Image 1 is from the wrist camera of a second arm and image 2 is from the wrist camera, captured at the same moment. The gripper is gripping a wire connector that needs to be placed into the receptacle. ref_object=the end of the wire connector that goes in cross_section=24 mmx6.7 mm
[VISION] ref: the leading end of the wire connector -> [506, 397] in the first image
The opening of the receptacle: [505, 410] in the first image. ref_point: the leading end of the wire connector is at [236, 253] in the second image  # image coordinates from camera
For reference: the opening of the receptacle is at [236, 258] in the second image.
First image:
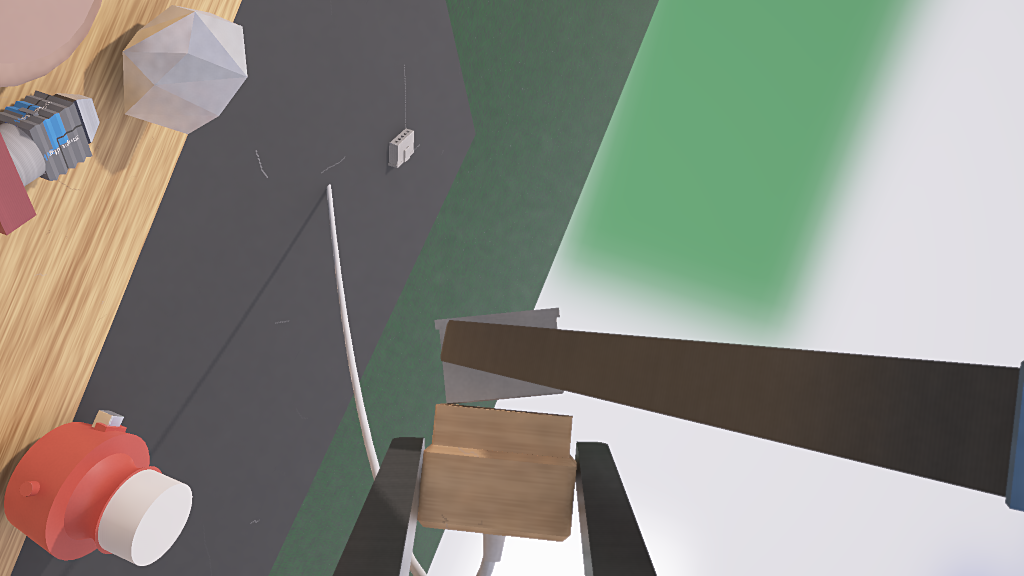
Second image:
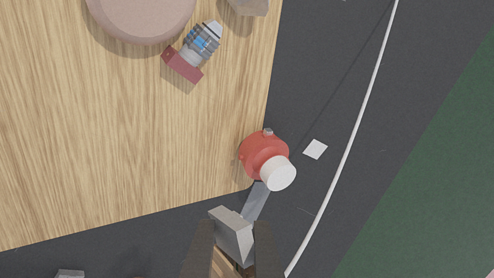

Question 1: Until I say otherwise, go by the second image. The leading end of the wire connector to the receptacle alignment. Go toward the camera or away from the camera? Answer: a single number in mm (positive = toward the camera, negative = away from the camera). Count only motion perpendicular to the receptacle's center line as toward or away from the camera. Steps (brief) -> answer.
The second image: leading end at [236, 253], receptacle at [236, 258]
The first image: leading end at [506, 397], receptacle at [505, 410]
Let g be the gap along the axis, d the offset away from the second image's camera, and s the offset to the right in the second image
s ≈ 0.0 mm
In the second image it looks 2.1 mm out along the axis: 0.77 g + 0.64 d = 2.1
In the first image it looks -0.1 mm across the axis (right is positive): -0.83 d + 0.56 s = -0.1
Solving: g = 2.6 mm, d = 0.1 mm
Final answer: +0.1

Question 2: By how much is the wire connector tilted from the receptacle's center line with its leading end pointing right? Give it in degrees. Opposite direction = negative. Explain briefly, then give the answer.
Leading end at [236, 253]
10 mm back along its center line: [231, 232]
If it were straight, that would be at [236, 233]
The difference has a component of 4.3 px left
At about 2.4 px/mm, that's 4.3 / 2.4 = 1.8 mm
Its tail end leans asin(1.8 / 10) = 10° that way, so its leading end points right
Final answer: +10

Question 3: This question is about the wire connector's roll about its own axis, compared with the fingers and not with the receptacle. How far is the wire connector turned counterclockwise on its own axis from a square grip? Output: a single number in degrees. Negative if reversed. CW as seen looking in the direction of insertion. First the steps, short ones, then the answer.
Across its leading end, its midline runs from [229, 257] to [243, 250]
Square in the fingers, that would run from [228, 254] to [244, 252]
So it's rolled about 31° counterclockwise
Final answer: +31

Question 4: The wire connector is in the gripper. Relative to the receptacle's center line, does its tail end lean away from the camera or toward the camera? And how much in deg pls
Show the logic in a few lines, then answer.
Leading end at [236, 253]
10 mm back along its center line: [231, 232]
If it were straight, that would be at [236, 233]
The difference has a component of 1.6 px away from the camera
At about 1.47 px/mm, that's 1.6 / 1.47 = 1.1 mm
Its tail end leans asin(1.1 / 10) = 6° that way, so its leading end points toward the camera
Final answer: 6° away
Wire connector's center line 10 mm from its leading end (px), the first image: [501, 349]
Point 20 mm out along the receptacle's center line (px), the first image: [514, 314]
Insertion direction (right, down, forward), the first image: [-0.09, 0.99, -0.12]
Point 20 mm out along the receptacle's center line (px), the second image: [235, 219]
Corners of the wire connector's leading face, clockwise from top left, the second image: [217, 246], [230, 239], [258, 261], [244, 269]
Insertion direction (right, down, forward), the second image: [0.01, 0.93, 0.37]
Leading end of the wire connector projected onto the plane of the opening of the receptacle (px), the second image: [236, 258]
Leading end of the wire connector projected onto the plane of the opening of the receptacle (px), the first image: [505, 410]

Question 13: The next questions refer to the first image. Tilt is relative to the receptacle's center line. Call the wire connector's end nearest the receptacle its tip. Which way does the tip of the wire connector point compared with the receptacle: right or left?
Right

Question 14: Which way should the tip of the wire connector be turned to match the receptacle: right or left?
Left
